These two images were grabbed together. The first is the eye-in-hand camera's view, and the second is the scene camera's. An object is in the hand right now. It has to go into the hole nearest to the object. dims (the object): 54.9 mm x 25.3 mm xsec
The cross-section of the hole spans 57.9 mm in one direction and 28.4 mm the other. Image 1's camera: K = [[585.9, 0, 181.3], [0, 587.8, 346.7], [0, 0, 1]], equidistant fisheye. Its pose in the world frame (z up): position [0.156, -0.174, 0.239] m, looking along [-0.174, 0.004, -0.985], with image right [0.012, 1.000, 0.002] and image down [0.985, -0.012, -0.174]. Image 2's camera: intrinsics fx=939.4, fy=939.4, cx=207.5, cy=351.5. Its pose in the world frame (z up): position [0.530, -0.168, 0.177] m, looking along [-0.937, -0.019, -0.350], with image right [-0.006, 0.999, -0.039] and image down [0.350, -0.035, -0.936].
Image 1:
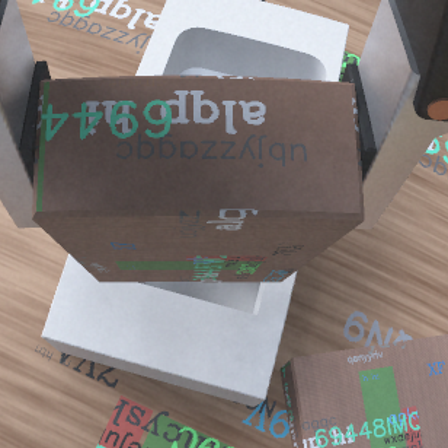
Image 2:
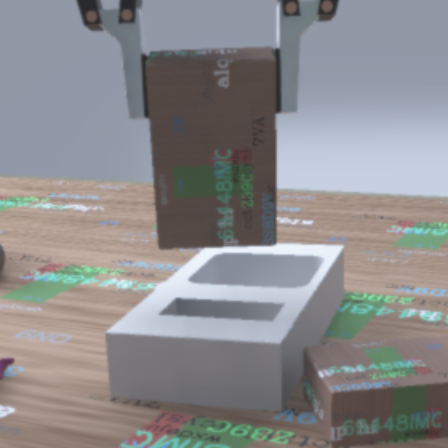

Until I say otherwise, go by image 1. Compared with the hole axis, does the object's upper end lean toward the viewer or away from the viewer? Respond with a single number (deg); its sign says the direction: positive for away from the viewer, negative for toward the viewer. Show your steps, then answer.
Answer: Tip at x=190, y=241
50 mm back along its center line: x=194, y=197
If it were straight, that would be at x=193, y=164
The difference has a component of 31.3 px toward the viewer
At about 3.99 px/mm, that's 31.3 / 3.99 = 7.8 mm
Its upper end leans asin(7.8 / 50) = 9° that way, so its tip points away from the viewer
So: -9
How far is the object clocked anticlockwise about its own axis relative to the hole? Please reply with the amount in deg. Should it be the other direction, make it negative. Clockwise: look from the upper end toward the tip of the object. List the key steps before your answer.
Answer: Across its tip, its midline runs from x=103, y=241 to x=276, y=242
Matched to the hole, that would run from x=107, y=218 to x=273, y=265
So it's rolled about 16° anticlockwise
So: 16
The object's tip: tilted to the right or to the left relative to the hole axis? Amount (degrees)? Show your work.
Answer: Tip at x=190, y=241
50 mm back along its center line: x=194, y=197
If it were straight, that would be at x=193, y=164
The difference has a component of 2.2 px to the right
At about 4.5 px/mm, that's 2.2 / 4.5 = 0.5 mm
Its upper end leans asin(0.5 / 50) = 1° that way, so its tip points to the left
So: Left, 1°
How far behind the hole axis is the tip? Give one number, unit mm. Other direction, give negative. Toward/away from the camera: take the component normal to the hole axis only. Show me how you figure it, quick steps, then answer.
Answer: Image 1: tip at x=190, y=241, hole at x=190, y=258
Image 2: tip at x=217, y=237, hole at x=222, y=309
Let g be the gap along the axis, d the offset away from image 1's camera, and s the offset to the right in image 1
s ≈ -0.5 mm
In image 1 it looks 5.3 mm out along the axis: 0.32 g + 0.95 d = 5.3
In image 2 it looks 33.7 mm out along the axis: 0.95 g + 0.31 d - 0.02 s = 33.7
Solving: g = 37.8 mm, d = -7.2 mm
So: -7.2
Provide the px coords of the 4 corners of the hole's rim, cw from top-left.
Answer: x=127, y=205, x=275, y=244, x=257, y=315, x=104, y=273
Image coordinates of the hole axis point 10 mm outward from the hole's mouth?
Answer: x=191, y=249
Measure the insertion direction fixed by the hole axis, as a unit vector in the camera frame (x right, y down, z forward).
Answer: [0.00, 0.17, 0.98]
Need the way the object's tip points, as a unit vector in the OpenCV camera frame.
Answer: [0.00, 0.02, 1.00]
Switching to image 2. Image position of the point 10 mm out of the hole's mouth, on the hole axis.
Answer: x=221, y=289
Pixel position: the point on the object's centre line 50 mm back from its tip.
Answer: x=213, y=134
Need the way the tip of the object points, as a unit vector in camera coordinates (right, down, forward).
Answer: [0.04, 0.87, 0.49]
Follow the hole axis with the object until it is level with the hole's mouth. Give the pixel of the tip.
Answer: x=220, y=313
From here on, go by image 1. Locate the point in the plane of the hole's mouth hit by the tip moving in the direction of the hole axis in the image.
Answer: x=188, y=277
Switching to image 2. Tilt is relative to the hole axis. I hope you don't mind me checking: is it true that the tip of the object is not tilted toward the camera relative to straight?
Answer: Yes
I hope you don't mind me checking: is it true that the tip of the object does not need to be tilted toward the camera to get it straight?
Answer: No
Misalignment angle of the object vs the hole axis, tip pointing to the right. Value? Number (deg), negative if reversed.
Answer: 0
